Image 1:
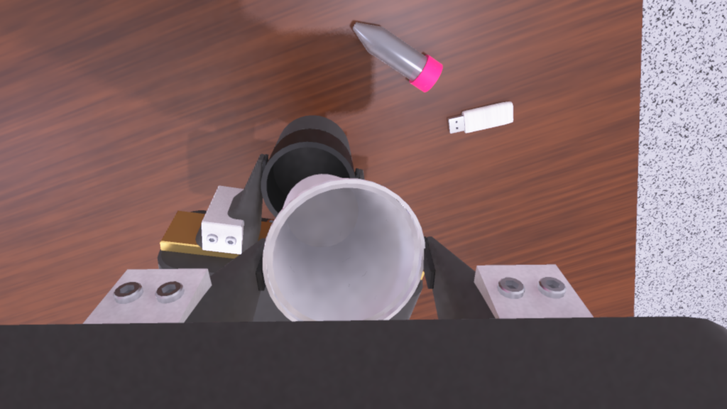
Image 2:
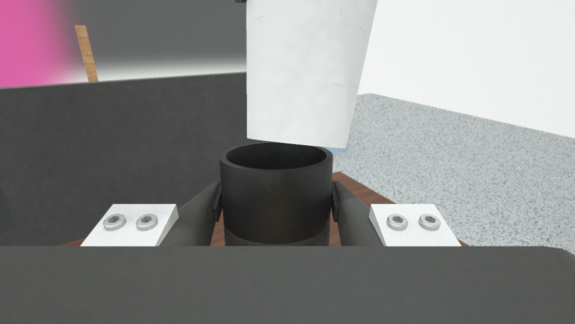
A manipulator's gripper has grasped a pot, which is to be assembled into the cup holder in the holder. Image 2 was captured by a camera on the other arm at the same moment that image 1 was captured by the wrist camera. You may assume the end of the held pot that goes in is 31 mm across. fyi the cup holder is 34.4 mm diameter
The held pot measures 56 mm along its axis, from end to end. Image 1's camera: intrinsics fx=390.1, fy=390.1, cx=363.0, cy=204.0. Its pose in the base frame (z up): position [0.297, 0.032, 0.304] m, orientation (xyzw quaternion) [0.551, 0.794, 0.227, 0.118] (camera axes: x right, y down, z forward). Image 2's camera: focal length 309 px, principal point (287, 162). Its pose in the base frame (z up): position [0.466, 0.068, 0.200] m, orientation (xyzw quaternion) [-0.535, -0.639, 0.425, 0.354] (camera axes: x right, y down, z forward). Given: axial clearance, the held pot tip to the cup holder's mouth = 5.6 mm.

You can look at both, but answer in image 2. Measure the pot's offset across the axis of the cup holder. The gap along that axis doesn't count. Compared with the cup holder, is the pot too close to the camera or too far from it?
Too close
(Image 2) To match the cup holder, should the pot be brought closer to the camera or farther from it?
Farther
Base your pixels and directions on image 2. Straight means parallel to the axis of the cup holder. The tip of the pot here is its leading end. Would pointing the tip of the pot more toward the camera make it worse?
Yes
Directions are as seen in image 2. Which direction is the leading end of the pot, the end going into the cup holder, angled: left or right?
left
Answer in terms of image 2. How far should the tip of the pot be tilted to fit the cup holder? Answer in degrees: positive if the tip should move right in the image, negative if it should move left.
+5.9°
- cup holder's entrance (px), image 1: (309, 188)
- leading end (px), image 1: (322, 212)
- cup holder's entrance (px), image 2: (276, 153)
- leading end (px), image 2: (296, 142)
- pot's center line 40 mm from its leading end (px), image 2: (309, 11)
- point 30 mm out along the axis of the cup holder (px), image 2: (275, 62)
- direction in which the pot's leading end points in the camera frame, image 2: [-0.10, 0.99, 0.09]
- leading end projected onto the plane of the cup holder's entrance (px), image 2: (296, 159)
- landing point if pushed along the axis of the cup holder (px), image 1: (322, 206)
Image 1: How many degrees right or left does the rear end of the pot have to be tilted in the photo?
6.7° left.
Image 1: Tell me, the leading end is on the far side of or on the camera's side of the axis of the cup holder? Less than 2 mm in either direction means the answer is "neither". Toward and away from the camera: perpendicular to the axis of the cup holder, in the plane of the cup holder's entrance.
far side
